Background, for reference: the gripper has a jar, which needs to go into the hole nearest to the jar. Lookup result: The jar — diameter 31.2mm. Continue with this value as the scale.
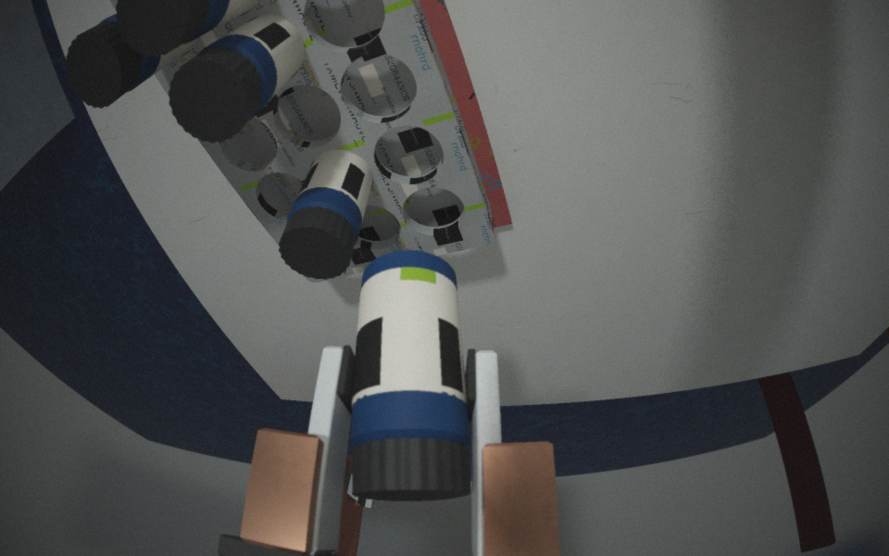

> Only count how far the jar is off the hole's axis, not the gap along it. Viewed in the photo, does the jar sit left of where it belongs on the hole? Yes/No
No

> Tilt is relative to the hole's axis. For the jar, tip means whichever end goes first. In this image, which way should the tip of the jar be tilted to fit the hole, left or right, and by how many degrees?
Right, 4 degrees

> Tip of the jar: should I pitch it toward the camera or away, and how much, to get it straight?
Away, 2°

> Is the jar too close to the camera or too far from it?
Too far

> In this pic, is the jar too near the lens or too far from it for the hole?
Too far
